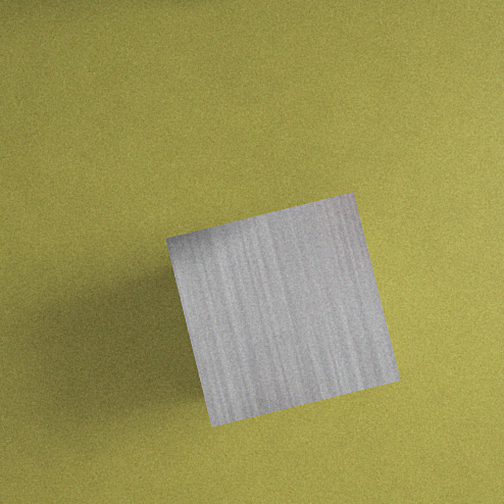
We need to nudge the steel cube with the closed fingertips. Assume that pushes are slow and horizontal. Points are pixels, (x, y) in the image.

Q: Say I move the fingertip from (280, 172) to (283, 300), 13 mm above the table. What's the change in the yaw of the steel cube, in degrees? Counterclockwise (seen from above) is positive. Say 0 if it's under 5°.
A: 0
